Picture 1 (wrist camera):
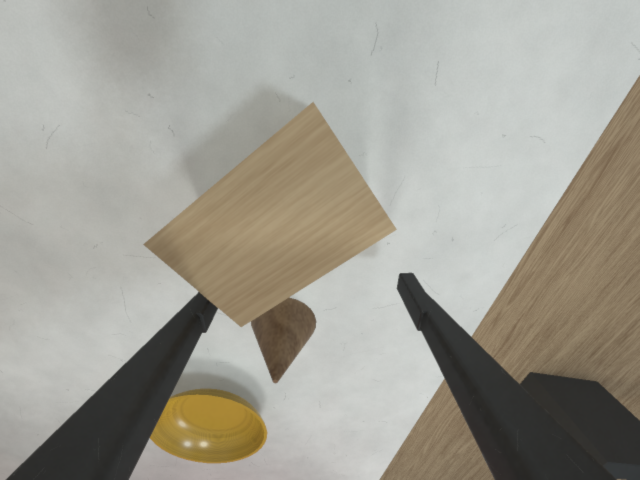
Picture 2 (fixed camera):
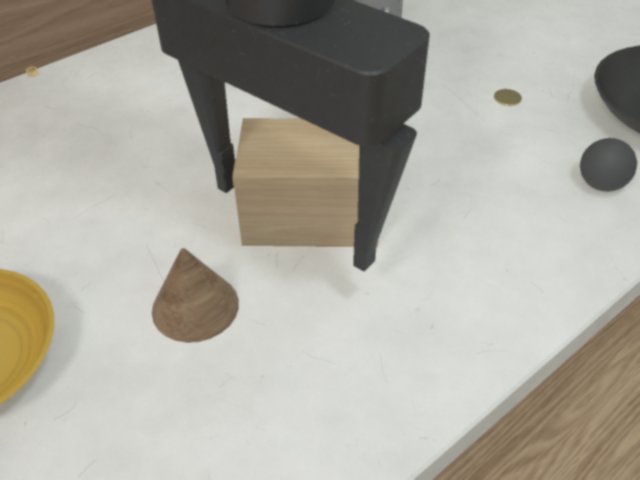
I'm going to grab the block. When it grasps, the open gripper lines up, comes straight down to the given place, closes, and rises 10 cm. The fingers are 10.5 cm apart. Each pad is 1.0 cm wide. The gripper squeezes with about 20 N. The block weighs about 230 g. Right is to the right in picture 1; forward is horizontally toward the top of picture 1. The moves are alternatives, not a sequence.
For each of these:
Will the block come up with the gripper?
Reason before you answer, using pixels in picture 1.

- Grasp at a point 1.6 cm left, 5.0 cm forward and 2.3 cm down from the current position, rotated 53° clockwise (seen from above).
Open fingertips: (222, 115) and (334, 252)
Their height above the table: 1.4 cm
Way in: clear.
The fingers overlap it by 4.9 cm from their tips.
Width at the pads: 6.1 cm
Once gripped, the pads press on it head-on.
Weight: about 230 g
Center of mass: (278, 213), 0.6 cm horizontally from the middle of where it's gripped
The pads can hold that.
Answer: Yes.

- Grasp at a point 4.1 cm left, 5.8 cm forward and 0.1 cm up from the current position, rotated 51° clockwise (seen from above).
Open fingertips: (141, 96) and (297, 258)
Their height above the table: 3.8 cm
Way in: a finger hits the block at (287, 290).
Answer: No.

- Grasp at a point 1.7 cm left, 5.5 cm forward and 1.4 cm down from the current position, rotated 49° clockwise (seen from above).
Open fingertips: (208, 107) and (338, 248)
Their height above the table: 2.3 cm
Way in: clear.
The fingers overlap it by 4.0 cm from their tips.
Width at the pads: 6.1 cm
Once gripped, the pads press on it head-on.
Weight: about 230 g
Center of mass: (278, 213), 1.0 cm horizontally from the middle of where it's gripped
The pads can hold that.
Answer: Yes.

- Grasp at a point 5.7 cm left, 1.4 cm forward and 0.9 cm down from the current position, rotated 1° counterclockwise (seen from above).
Open fingertips: (133, 257) and (305, 254)
Their height above the table: 2.9 cm
Way in: a finger hits the block at (319, 277).
Answer: No.

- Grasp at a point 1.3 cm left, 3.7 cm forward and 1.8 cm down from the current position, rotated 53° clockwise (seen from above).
Open fingertips: (230, 142) and (339, 272)
Their height above the table: 2.0 cm
Way in: clear.
The fingers overlap it by 4.4 cm from their tips.
Width at the pads: 6.1 cm
Once gripped, the pads press on it head-on.
Weight: about 230 g
Center of mass: (278, 213), 0.1 cm horizontally from the middle of where it's gripped
The pads can hold that.
Answer: Yes.

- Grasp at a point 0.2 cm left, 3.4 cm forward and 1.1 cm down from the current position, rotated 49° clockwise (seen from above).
Open fingertips: (241, 152) and (360, 278)
Their height above the table: 2.6 cm
Way in: clear.
The fingers overlap it by 3.7 cm from their tips.
Width at the pads: 6.2 cm
Once gripped, the pads press on it about 5° from head-on.
Weight: about 230 g
Center of mass: (278, 213), 0.7 cm horizontally from the middle of where it's gripped
The pads can hold that.
Answer: Yes.

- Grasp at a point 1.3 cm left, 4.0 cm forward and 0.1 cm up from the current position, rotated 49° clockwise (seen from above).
Open fingertips: (210, 142) and (346, 282)
Their height above the table: 3.9 cm
Way in: clear.
The fingers overlap it by 2.5 cm from their tips.
Width at the pads: 6.3 cm
Once gripped, the pads press on it head-on.
Weight: about 230 g
Center of mass: (278, 213), 0.3 cm horizontally from the middle of where it's gripped
The pads can hold that.
Answer: Yes.

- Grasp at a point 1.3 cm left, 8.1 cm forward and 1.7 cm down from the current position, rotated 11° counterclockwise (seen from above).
Open fingertips: (193, 156) and (385, 119)
Their height above the table: 2.1 cm
Way in: clear.
The fingers overlap it by 4.3 cm from their tips.
They meet a corner or a slope.
That's too steep for friction to hold.
Answer: No.
